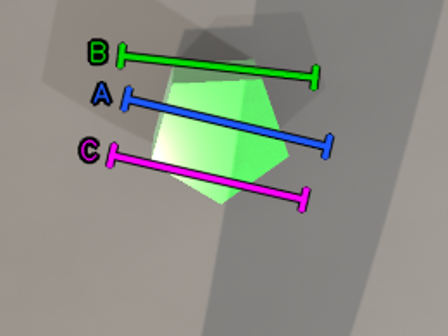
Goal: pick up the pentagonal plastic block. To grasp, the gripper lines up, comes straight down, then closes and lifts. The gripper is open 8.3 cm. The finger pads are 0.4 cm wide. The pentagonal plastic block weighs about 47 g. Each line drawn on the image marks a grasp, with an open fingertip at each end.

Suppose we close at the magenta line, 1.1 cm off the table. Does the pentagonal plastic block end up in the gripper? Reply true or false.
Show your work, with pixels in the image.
Open fingertips: [112, 155] and [304, 199]
Way in: clear.
The fingers overlap it by 1.7 cm from their tips.
They only catch its edge, so the first finger pushes it aside.
Answer: false
